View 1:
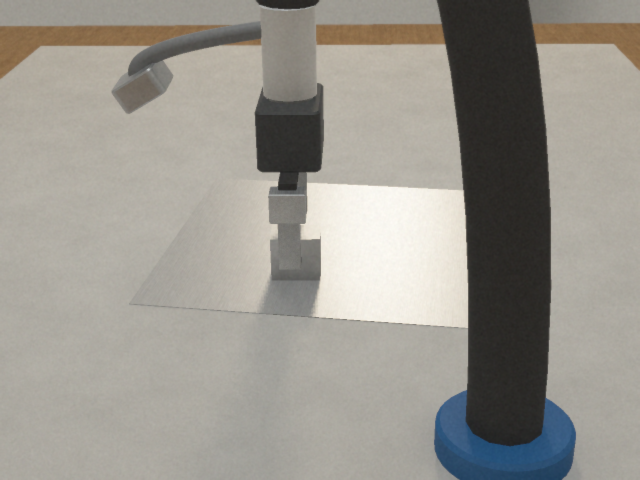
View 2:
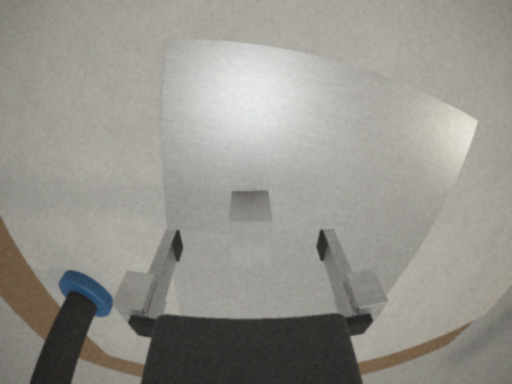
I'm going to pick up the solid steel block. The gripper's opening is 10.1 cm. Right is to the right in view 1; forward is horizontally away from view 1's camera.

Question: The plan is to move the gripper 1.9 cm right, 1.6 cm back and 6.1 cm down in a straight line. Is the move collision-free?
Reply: No.
